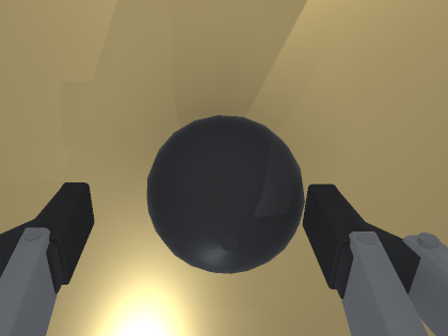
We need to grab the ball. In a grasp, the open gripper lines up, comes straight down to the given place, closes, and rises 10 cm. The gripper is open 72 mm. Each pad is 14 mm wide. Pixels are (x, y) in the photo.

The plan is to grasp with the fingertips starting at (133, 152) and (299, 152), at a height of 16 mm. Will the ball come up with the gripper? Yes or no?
Yes
